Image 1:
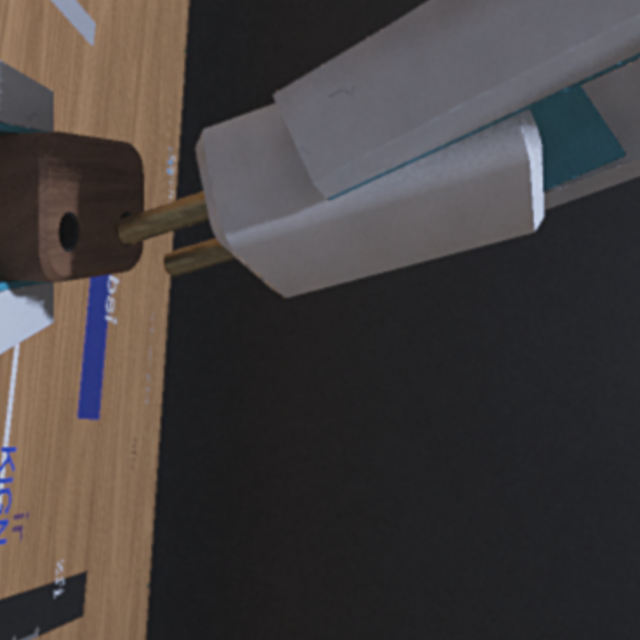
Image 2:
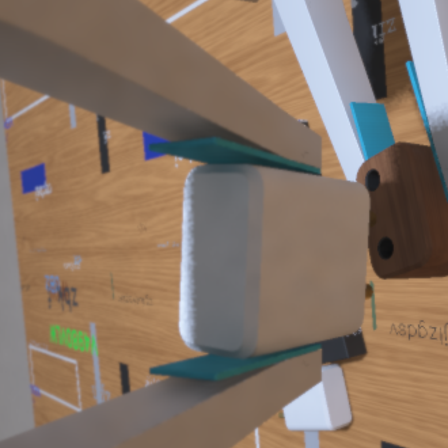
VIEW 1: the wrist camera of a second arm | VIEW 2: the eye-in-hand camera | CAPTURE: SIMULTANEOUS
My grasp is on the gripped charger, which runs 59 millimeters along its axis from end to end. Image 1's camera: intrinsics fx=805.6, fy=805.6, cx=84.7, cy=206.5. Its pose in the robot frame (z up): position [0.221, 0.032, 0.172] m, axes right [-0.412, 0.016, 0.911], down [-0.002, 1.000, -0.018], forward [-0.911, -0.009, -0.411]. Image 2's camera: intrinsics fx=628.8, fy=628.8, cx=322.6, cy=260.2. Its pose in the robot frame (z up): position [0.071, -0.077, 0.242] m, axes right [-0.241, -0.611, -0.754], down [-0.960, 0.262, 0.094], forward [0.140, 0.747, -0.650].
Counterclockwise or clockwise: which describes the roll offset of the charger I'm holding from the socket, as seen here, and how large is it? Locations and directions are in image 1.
Clockwise, 20°.
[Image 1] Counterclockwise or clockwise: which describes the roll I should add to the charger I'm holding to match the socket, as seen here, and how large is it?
Counterclockwise, 20°.
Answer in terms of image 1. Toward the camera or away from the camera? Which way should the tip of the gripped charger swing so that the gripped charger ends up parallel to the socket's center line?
Away
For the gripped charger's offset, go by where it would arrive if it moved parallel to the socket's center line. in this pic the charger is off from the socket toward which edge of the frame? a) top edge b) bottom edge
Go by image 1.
b
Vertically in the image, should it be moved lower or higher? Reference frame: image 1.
Higher
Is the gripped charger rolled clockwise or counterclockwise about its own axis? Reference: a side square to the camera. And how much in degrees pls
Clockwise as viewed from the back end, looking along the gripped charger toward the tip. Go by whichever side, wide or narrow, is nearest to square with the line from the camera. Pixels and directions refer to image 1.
Clockwise, 23 degrees
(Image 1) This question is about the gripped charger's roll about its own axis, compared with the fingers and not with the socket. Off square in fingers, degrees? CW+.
+4°
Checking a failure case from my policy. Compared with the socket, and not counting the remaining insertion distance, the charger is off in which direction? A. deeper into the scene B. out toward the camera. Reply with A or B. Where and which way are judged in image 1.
A
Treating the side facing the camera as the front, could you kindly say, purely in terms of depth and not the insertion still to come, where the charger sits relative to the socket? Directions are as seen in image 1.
Behind it
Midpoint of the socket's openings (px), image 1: (99, 230)
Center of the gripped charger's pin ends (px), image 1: (145, 250)
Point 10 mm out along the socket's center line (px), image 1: (156, 231)
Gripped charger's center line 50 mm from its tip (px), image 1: (454, 154)
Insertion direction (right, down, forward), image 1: [-0.87, 0.00, 0.50]
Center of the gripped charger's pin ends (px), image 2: (368, 255)
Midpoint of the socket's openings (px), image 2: (378, 213)
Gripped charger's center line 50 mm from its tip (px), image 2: (244, 259)
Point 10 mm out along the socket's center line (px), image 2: (350, 212)
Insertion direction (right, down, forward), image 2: [0.78, 0.00, 0.62]
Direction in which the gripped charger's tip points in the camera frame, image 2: [0.55, -0.02, 0.84]
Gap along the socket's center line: 3.0 mm
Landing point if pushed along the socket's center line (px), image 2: (376, 255)
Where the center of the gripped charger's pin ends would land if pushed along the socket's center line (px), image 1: (129, 250)
